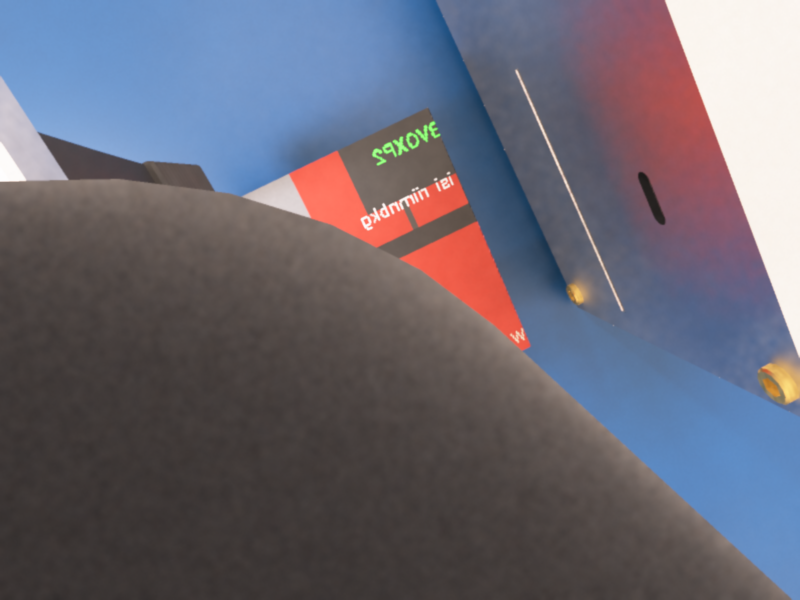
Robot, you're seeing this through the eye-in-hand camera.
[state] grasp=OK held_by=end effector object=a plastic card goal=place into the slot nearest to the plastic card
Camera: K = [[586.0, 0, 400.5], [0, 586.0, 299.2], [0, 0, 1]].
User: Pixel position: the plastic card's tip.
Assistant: (481, 232)
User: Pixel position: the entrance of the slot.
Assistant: (572, 196)
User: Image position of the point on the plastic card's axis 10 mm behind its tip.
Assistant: (438, 253)
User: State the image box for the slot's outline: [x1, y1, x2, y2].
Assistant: [518, 74, 623, 307]
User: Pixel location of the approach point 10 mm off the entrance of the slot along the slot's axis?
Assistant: (529, 219)
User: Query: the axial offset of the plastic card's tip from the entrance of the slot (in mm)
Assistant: 19.6 mm
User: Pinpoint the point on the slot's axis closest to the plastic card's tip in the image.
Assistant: (487, 241)
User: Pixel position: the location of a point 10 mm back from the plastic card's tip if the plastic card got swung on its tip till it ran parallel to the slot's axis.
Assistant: (438, 255)
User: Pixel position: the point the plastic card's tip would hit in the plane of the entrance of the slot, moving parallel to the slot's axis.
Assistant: (566, 187)
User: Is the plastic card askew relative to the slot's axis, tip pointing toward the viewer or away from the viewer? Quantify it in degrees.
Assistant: 0°
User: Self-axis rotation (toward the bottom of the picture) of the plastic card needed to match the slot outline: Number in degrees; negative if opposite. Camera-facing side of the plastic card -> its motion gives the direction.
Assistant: -2
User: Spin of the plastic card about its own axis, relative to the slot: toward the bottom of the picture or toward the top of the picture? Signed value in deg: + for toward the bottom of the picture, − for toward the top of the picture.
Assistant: +2
